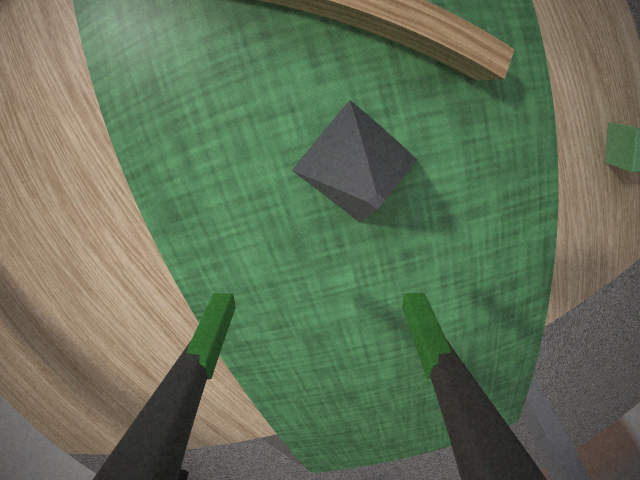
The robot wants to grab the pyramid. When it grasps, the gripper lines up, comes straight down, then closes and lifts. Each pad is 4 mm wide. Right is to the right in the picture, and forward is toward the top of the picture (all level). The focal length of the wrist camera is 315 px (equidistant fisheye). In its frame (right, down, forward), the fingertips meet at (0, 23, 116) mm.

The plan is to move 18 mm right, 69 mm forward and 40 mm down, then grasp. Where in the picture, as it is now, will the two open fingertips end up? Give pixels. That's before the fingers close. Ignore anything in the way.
(284, 105) and (432, 111)

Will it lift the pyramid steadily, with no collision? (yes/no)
no

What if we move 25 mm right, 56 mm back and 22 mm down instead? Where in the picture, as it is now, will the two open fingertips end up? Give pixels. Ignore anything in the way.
(306, 361) and (422, 356)

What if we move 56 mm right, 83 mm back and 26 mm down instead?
(358, 385) and (456, 376)

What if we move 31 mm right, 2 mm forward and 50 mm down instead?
(317, 239) and (437, 239)

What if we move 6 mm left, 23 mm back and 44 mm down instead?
(248, 287) and (367, 287)

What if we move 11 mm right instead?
(263, 301) and (429, 299)

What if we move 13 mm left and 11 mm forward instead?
(198, 275) and (371, 276)

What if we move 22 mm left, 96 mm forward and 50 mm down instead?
(200, 56) and (340, 47)
